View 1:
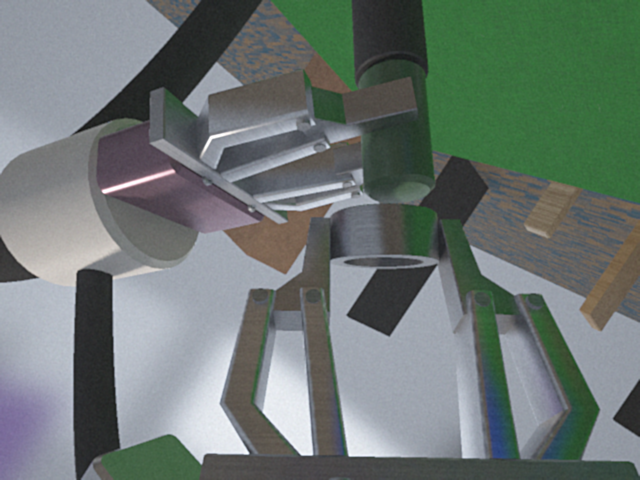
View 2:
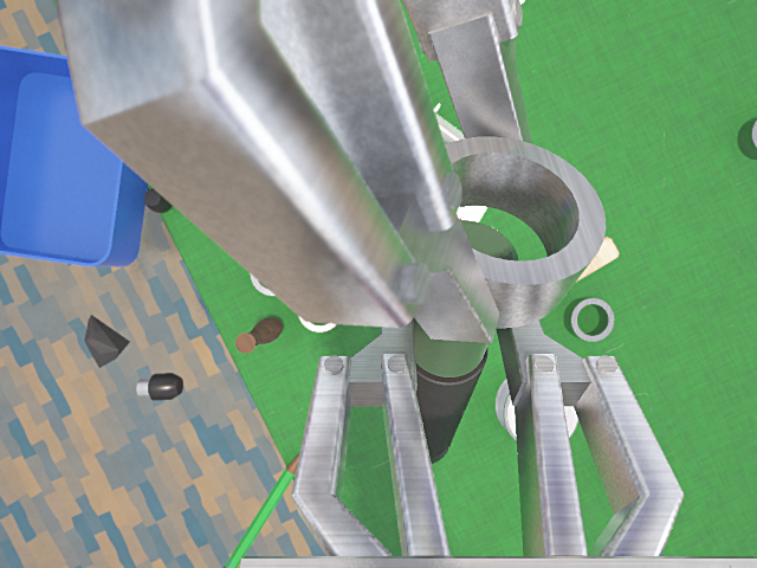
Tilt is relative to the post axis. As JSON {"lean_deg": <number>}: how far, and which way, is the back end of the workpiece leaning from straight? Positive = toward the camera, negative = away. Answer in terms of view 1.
{"lean_deg": -3}

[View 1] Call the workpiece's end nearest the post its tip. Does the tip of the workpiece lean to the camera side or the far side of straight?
It leans to the camera side, by 3°.

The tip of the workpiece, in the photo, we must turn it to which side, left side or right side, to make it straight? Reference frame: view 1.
left

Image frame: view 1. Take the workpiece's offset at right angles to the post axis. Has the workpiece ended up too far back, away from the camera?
Yes

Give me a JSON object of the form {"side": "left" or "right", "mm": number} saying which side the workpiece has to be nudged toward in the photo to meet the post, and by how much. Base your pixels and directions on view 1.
{"side": "right", "mm": 6}
